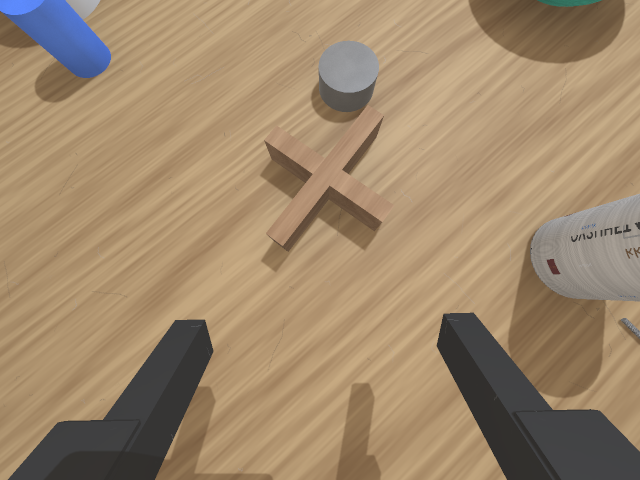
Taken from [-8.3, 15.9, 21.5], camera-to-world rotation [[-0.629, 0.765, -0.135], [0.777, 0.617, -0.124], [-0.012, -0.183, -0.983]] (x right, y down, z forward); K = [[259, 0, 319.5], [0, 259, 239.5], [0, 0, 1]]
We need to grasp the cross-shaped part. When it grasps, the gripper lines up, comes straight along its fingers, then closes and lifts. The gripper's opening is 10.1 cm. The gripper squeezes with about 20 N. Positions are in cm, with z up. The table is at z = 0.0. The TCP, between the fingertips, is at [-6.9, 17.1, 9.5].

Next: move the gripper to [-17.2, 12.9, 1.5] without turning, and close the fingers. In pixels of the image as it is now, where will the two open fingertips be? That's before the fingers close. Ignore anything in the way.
[301, 180] and [424, 176]

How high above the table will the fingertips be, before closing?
1.5 cm

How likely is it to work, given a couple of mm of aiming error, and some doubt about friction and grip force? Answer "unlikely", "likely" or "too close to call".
unlikely
